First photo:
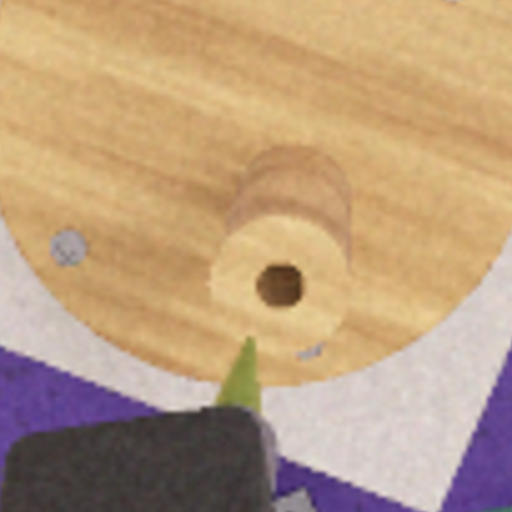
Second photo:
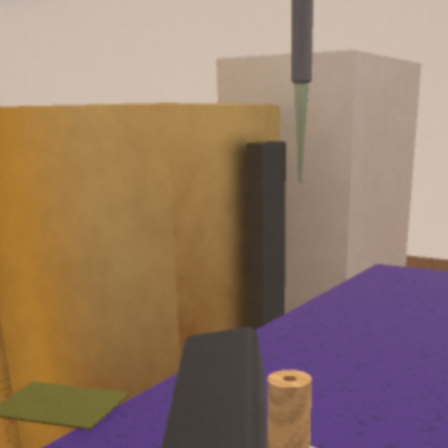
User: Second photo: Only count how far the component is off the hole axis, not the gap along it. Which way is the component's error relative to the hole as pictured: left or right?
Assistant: Right
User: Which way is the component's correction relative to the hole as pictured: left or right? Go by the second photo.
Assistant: Left
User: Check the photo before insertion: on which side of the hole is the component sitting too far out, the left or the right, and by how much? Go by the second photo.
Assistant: The right, 3.2 mm
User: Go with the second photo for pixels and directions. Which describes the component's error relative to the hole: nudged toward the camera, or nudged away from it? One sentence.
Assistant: It's nudged away from the camera.
